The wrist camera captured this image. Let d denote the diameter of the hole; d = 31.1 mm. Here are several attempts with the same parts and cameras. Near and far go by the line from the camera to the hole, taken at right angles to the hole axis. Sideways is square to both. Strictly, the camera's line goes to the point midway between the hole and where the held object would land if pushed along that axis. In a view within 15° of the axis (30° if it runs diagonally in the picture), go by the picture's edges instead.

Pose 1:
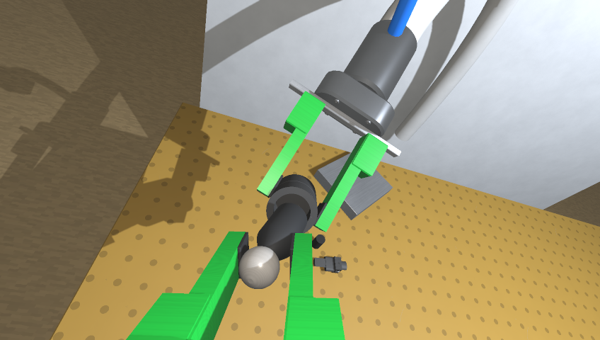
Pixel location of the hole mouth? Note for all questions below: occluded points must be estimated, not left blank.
[291, 211]

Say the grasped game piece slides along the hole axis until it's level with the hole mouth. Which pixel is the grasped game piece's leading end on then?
[291, 214]

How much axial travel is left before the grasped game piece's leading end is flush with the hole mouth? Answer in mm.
8.8 mm

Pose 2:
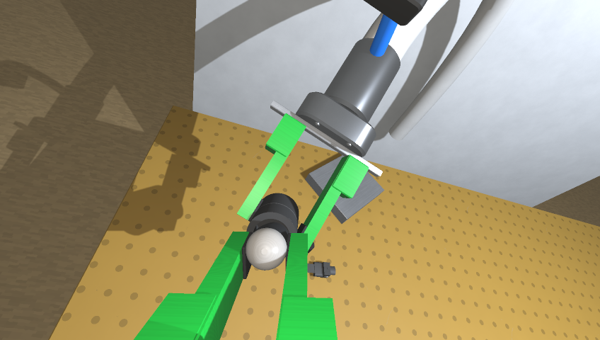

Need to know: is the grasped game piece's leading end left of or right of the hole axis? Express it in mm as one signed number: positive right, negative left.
2.2

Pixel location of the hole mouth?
[271, 236]

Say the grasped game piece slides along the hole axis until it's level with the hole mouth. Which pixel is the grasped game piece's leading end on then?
[274, 234]

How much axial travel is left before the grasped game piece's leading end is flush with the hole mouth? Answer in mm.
7.4 mm

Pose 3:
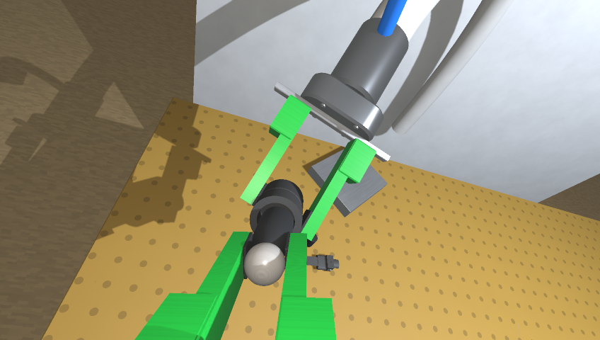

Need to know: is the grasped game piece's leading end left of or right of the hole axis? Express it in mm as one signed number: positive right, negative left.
1.2

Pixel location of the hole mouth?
[275, 221]

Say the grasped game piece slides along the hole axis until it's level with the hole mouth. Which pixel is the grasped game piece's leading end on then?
[277, 221]

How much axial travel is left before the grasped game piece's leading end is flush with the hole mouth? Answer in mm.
0.2 mm

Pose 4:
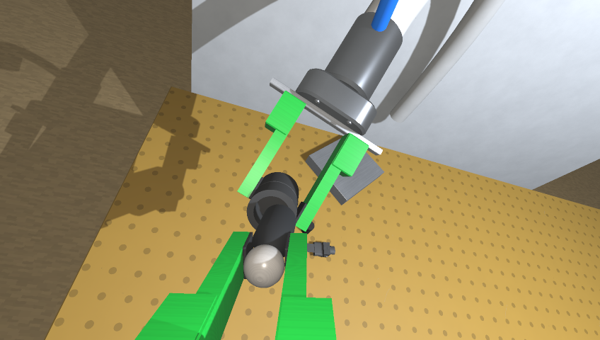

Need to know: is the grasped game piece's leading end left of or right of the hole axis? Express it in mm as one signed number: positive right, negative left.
7.7

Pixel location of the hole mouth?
[271, 213]

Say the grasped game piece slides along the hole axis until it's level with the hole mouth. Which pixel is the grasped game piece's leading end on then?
[281, 213]

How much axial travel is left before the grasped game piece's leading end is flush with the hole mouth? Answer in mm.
12.2 mm

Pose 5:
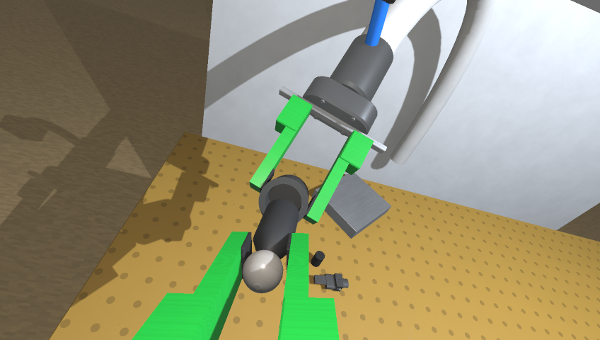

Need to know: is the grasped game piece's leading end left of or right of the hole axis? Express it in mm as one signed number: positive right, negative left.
0.8

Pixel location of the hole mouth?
[283, 202]

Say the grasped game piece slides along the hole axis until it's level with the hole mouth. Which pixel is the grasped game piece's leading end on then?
[284, 209]

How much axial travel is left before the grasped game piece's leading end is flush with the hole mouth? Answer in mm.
Hard to tell when looking along the axis: about 0 to 20 mm. A side view would help.

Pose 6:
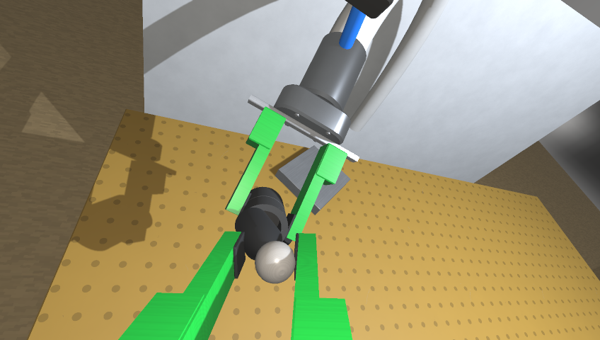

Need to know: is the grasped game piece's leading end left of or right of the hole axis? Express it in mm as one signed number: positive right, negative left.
-9.3

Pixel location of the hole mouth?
[263, 227]

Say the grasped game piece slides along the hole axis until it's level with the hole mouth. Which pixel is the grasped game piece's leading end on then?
[252, 217]

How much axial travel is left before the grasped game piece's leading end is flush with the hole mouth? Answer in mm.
11.0 mm

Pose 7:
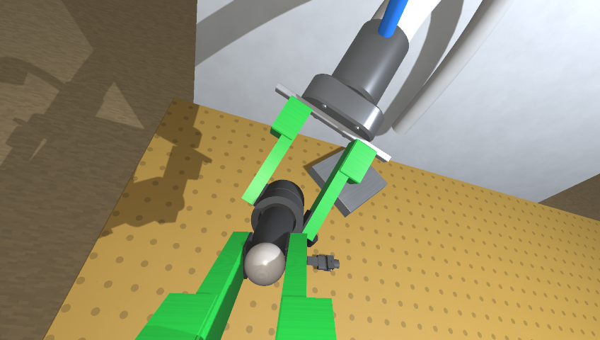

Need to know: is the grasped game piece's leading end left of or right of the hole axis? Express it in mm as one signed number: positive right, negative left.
0.0

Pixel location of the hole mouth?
[276, 221]

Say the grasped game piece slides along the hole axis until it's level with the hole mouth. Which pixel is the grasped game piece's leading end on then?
[276, 221]

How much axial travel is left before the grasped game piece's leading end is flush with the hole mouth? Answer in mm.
1.3 mm

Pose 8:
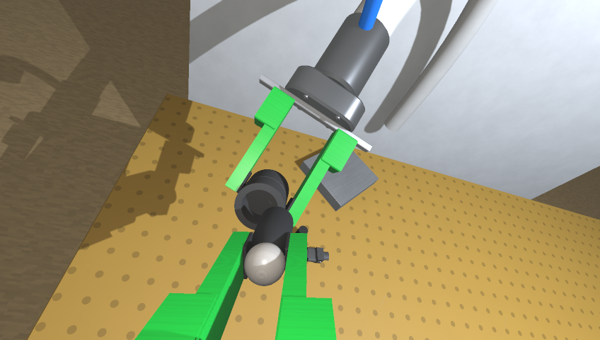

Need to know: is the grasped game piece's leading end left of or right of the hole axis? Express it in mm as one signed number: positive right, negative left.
17.5

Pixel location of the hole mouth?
[259, 207]

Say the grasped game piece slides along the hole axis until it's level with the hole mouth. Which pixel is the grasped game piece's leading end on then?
[278, 216]

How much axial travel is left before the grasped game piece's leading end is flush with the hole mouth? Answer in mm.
10.5 mm
